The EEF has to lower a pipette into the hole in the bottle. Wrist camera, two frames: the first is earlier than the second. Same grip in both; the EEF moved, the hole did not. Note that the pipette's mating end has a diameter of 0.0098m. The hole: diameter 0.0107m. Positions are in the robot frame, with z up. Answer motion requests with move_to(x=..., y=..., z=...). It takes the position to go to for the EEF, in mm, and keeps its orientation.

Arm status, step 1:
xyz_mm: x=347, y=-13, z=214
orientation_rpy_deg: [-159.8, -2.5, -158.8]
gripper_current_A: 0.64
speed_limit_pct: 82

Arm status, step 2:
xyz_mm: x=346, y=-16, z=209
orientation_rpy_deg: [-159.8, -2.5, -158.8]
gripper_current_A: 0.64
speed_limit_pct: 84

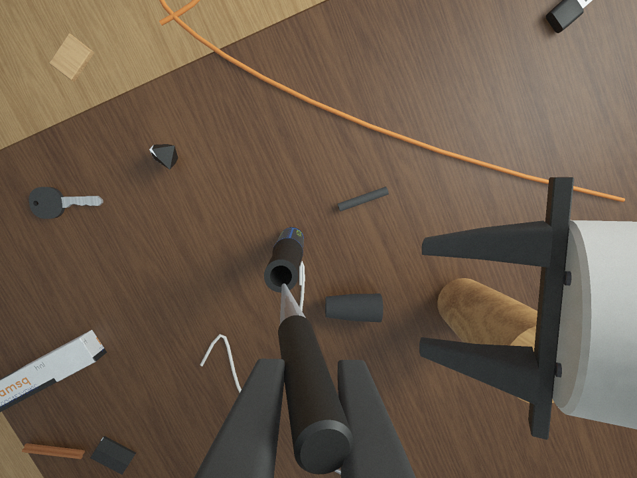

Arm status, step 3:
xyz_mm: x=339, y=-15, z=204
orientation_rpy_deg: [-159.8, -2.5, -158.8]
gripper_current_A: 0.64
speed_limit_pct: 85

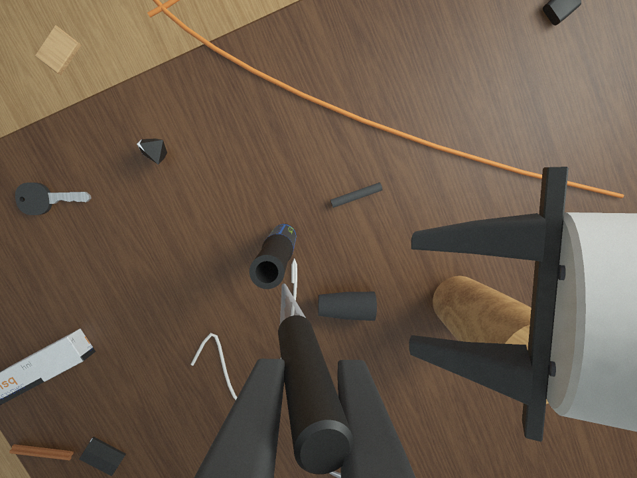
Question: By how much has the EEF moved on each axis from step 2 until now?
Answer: x=-7, y=1, z=-5
